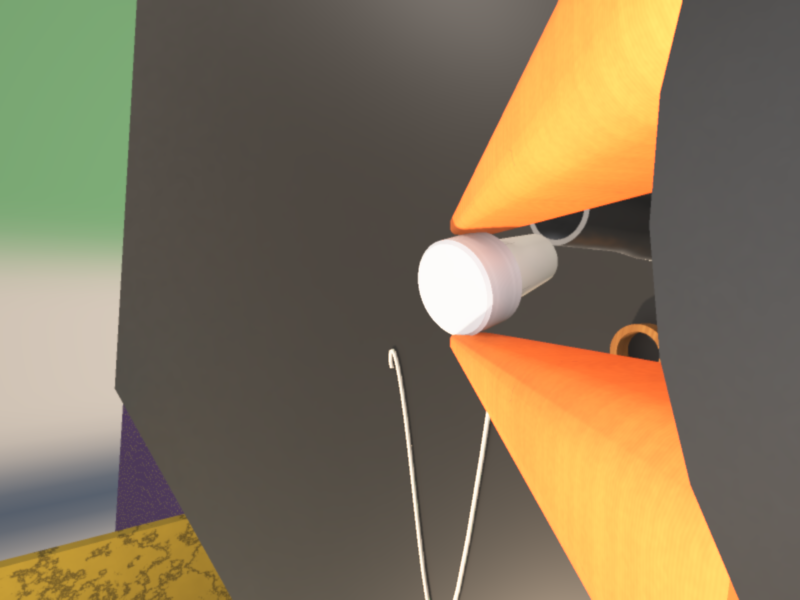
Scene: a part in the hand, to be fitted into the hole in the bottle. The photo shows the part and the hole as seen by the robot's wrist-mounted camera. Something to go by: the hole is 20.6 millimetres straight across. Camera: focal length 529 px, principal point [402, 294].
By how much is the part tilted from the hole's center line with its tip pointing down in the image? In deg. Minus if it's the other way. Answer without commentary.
-15
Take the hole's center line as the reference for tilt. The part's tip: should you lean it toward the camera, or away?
toward
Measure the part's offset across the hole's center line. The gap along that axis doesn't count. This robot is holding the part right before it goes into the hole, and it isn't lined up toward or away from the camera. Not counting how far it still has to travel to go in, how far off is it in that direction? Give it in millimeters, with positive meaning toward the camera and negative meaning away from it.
+3.5 mm
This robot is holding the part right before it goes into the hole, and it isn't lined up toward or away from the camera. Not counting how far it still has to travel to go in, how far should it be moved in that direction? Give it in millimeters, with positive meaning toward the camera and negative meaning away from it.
-3.5 mm
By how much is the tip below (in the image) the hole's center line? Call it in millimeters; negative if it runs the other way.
16.9
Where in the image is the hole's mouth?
[557, 210]
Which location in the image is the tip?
[536, 258]
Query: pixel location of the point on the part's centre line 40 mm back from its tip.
[452, 289]
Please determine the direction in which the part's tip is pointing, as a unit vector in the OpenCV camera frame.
[0.74, -0.26, 0.62]
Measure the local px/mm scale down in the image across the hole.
3.0
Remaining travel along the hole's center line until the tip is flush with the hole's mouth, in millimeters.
12.5 mm
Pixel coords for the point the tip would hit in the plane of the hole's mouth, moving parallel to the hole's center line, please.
[558, 260]
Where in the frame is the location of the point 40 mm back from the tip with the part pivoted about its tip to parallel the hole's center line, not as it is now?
[449, 252]
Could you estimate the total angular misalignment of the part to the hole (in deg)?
15°
